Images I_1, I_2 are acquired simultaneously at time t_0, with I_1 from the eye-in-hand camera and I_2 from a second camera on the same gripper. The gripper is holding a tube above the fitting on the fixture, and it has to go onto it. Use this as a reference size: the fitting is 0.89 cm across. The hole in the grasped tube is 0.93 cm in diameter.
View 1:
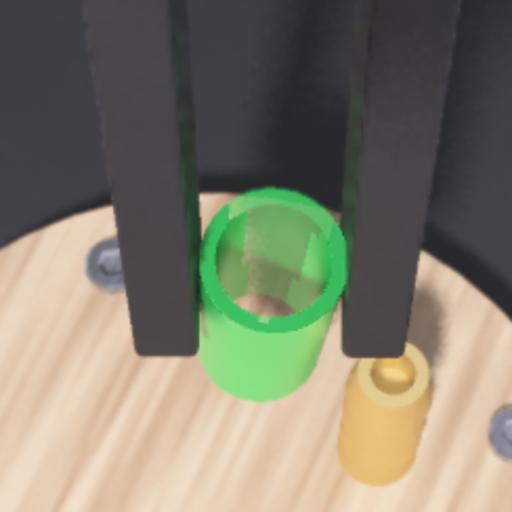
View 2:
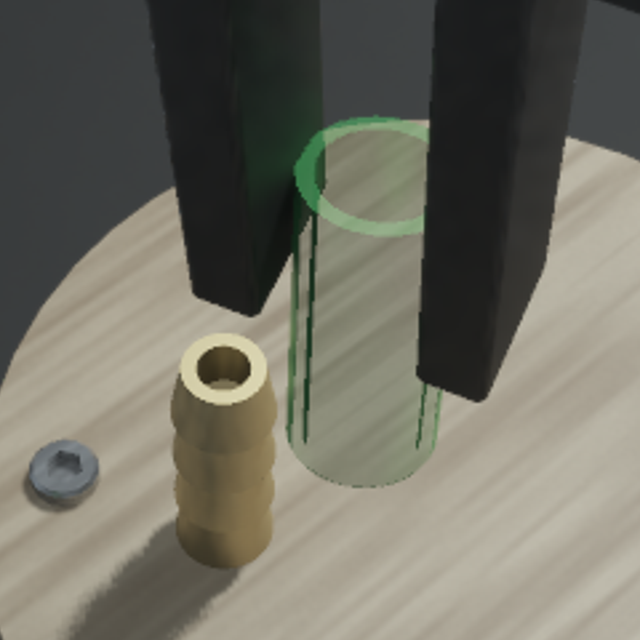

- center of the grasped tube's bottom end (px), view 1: (259, 341)
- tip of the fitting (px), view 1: (393, 373)
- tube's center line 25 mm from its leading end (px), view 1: (272, 268)
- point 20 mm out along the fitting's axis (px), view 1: (410, 296)
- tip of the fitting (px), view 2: (223, 368)
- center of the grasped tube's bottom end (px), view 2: (361, 430)
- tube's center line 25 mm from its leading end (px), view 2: (380, 199)
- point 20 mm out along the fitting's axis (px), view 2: (222, 211)
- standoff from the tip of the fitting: 2.3 mm
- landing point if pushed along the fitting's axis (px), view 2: (360, 446)
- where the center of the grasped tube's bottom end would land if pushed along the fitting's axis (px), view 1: (259, 349)
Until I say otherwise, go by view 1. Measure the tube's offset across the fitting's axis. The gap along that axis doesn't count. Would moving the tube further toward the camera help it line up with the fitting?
Yes
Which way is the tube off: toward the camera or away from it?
Away from the camera, 1.0 mm.
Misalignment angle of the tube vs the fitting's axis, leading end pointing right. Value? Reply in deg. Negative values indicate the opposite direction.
-3
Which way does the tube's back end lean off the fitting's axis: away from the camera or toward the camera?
toward
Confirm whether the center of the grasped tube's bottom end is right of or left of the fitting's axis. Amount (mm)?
left, 13.1 mm
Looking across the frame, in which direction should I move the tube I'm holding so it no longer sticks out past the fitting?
To the right.
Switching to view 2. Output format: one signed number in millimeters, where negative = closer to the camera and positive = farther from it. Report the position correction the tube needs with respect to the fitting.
7.0
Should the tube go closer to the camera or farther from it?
Farther
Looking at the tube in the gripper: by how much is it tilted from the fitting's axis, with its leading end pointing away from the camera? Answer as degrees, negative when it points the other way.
-7
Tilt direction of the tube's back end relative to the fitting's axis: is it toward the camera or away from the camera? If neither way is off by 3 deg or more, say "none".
away
